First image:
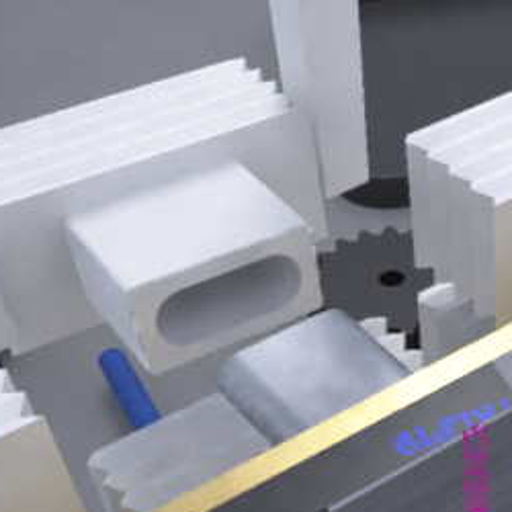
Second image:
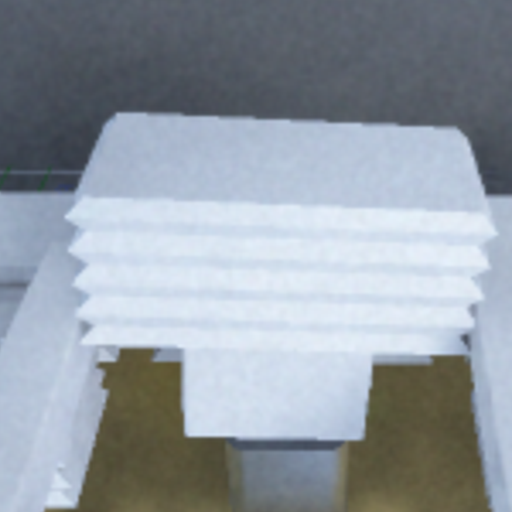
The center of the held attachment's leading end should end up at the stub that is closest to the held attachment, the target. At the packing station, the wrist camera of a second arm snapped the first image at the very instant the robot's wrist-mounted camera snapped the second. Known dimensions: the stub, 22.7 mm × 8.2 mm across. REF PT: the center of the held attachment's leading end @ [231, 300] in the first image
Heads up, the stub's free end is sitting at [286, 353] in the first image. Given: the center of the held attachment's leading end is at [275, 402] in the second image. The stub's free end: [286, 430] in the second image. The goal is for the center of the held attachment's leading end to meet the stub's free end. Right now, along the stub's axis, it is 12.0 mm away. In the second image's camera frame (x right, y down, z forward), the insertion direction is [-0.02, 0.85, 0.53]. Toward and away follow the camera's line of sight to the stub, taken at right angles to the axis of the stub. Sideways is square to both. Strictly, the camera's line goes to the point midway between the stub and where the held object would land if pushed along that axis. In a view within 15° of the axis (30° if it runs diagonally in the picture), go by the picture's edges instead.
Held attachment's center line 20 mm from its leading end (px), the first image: [174, 242]
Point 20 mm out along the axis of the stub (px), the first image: [217, 287]
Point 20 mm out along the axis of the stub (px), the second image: [284, 356]
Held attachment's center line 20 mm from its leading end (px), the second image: [280, 315]
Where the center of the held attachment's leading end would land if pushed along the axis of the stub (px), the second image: [277, 446]
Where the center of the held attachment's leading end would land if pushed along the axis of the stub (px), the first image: [273, 341]

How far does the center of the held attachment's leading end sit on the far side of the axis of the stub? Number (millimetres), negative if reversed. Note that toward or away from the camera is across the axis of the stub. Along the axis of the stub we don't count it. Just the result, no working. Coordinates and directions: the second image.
-3.0

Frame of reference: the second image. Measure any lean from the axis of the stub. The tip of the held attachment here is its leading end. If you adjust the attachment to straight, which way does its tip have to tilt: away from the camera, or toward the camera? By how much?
Away from the camera, 3 degrees

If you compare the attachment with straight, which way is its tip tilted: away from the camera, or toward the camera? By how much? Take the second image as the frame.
Toward the camera, 3 degrees

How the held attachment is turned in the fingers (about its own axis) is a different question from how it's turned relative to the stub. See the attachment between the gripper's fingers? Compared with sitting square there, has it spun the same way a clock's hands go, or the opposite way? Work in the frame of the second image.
It has spun the opposite way to a clock's hands, by 2°.

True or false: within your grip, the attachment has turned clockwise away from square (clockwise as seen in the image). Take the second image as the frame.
False

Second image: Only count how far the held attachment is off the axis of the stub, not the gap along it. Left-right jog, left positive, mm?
-1.8 mm

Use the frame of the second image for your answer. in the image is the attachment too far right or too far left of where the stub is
too far left

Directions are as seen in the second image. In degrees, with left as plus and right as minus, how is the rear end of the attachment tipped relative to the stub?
-3°

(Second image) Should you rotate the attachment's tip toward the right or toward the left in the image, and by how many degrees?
Toward the right, 3°
